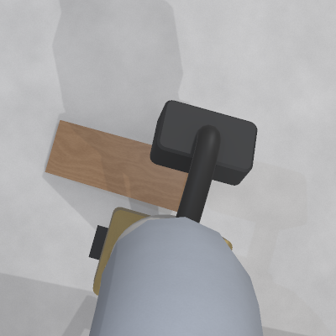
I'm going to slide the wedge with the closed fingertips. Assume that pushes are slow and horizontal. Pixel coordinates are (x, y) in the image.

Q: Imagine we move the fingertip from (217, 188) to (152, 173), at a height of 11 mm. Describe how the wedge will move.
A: It slides along with almost no turn.
